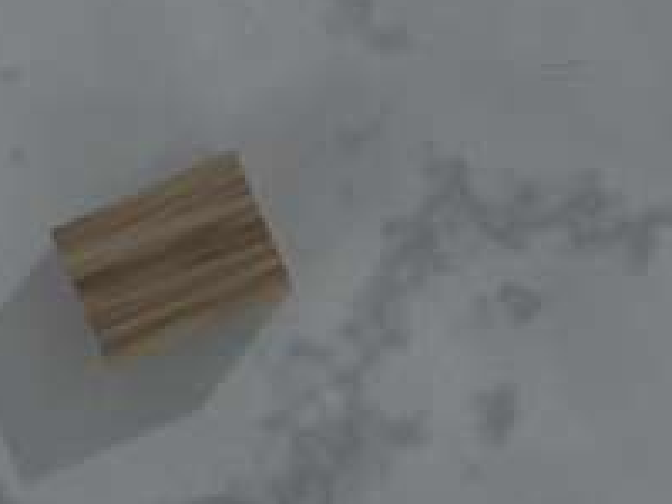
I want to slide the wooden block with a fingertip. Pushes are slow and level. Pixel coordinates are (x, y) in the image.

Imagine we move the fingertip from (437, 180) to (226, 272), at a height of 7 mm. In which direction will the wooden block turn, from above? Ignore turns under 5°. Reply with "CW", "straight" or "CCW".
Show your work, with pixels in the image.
In the image, it goes mostly left.
The center of mass is at (174, 259).
The push's line passes below the center of mass.
Pushing left, below the center of mass, turns it clockwise.
Answer: CW
